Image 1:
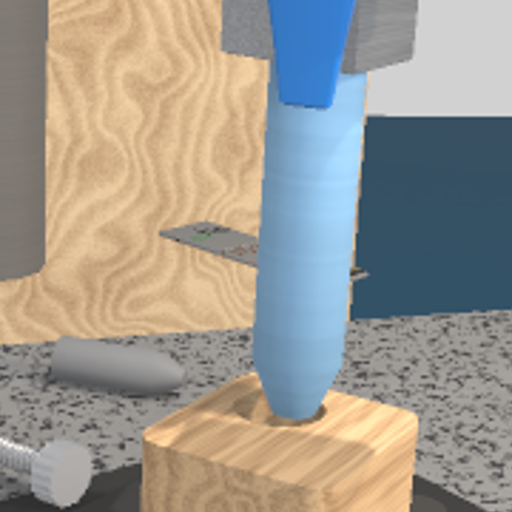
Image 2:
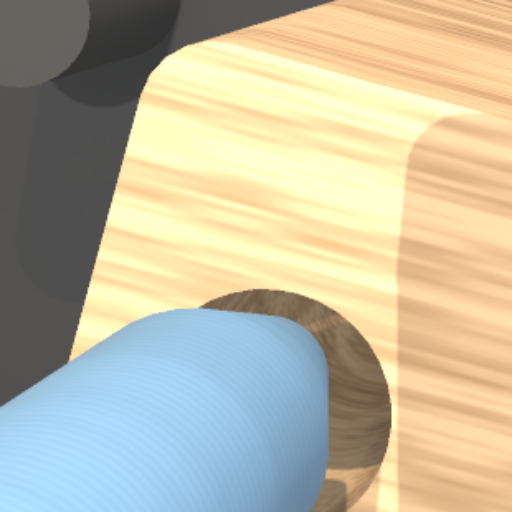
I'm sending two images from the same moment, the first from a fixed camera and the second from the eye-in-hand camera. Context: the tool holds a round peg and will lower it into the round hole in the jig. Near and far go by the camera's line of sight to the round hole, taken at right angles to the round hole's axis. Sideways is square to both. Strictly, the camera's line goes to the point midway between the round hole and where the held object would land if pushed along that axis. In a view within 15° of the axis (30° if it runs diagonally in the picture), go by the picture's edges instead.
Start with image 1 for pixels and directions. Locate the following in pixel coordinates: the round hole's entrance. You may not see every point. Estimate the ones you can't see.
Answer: [279, 408]
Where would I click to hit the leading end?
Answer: [293, 410]
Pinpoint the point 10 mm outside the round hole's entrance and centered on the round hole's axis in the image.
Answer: [281, 368]
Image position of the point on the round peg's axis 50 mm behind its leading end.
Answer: [308, 203]
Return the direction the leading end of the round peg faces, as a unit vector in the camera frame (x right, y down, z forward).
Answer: [-0.10, 0.92, 0.38]
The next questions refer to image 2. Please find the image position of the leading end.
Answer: [267, 376]
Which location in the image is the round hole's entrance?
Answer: [264, 415]
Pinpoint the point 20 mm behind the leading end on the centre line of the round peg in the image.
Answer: [139, 491]
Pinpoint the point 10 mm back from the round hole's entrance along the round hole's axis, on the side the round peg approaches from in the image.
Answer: [207, 472]
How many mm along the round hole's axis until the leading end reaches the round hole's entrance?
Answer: 0.2 mm
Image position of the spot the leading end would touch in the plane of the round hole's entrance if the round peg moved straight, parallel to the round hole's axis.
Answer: [268, 375]
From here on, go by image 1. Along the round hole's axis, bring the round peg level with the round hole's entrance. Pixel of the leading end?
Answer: [293, 410]
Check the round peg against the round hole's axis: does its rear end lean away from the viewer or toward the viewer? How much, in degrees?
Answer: 0 degrees
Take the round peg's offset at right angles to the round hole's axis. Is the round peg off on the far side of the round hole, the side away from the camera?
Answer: No
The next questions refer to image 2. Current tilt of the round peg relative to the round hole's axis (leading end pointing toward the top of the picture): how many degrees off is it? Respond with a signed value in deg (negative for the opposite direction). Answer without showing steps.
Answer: 0
